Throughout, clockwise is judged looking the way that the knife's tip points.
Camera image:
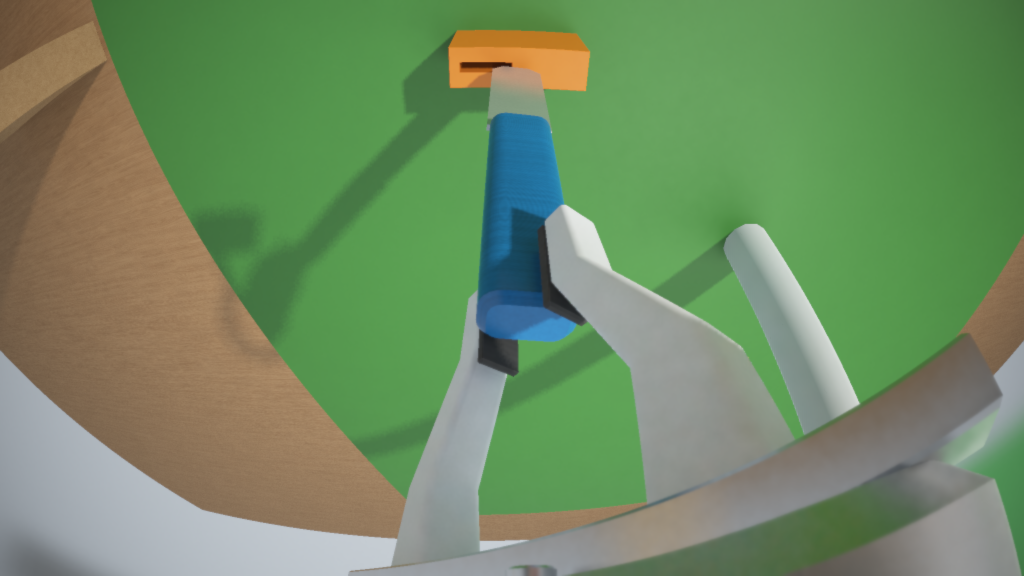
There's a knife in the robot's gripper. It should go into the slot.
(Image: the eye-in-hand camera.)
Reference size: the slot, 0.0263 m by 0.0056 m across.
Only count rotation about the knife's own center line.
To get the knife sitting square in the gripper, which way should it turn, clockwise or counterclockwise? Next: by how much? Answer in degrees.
30 deg clockwise

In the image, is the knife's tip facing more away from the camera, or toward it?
away
